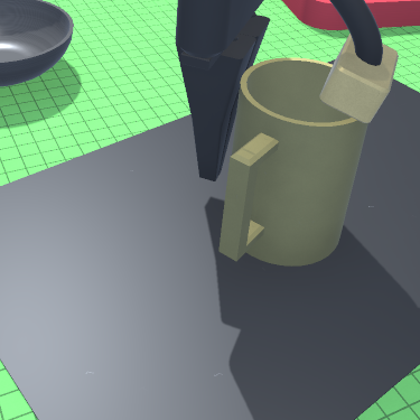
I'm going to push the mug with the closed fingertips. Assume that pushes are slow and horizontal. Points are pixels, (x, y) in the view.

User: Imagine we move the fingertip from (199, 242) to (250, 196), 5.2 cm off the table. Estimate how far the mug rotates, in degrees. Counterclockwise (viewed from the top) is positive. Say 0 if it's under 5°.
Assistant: 0
